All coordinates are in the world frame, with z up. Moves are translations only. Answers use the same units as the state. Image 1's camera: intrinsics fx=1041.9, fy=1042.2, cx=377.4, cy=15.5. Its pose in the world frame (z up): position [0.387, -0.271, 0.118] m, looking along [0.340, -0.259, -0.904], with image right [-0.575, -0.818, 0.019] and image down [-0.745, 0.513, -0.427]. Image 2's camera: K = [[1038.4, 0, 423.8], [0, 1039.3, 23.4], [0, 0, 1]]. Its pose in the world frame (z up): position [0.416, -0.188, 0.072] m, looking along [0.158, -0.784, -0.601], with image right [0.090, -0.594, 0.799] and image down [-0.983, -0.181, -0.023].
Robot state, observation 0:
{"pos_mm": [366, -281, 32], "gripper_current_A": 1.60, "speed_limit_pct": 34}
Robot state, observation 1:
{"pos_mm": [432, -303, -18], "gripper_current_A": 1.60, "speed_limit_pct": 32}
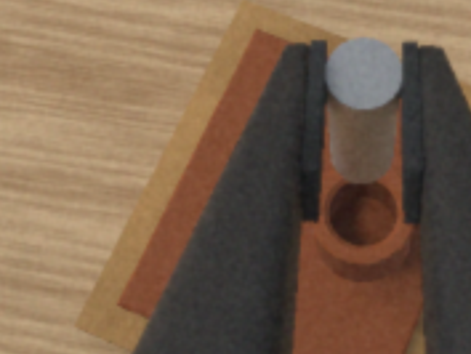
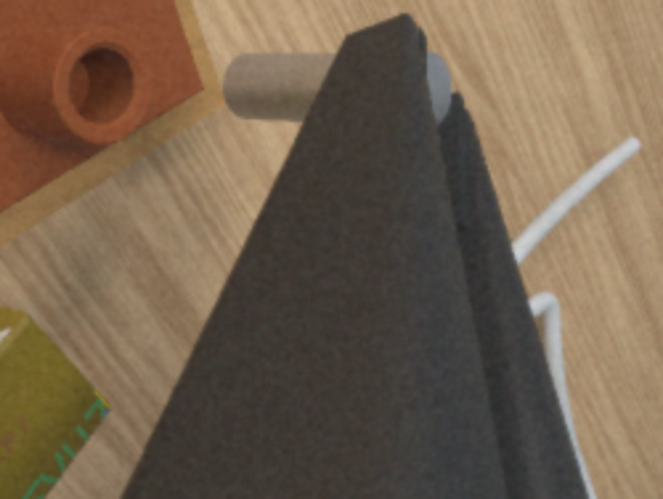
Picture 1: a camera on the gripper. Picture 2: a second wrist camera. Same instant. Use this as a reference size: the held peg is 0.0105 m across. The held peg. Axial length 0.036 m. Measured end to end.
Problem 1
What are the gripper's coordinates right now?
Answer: [432, -303, -18]
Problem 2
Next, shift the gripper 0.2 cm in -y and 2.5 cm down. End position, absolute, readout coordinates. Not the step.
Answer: [432, -305, -43]
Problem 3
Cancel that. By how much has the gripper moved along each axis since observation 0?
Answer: [66, -22, -50]
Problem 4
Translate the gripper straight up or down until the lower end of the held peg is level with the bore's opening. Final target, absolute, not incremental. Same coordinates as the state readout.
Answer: [432, -303, -55]
